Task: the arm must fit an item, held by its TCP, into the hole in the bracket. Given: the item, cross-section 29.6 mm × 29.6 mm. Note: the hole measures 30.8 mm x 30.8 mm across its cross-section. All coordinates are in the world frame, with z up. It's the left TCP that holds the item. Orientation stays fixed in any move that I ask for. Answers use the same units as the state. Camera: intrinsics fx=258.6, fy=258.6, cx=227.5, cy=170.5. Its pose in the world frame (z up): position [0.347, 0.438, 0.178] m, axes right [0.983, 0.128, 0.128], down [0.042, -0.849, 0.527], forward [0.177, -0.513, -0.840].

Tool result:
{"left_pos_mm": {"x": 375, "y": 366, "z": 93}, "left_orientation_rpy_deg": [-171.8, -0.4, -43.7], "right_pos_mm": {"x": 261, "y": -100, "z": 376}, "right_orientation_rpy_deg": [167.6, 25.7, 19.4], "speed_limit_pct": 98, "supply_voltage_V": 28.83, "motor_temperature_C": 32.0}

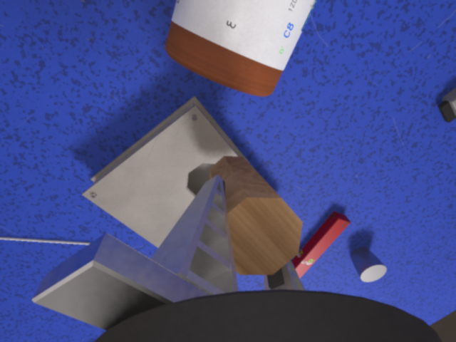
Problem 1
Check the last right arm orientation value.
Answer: [167.6, 25.7, 19.4]

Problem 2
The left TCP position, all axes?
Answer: {"x": 375, "y": 366, "z": 93}

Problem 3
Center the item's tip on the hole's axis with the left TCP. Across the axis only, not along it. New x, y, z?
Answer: {"x": 362, "y": 351, "z": 93}
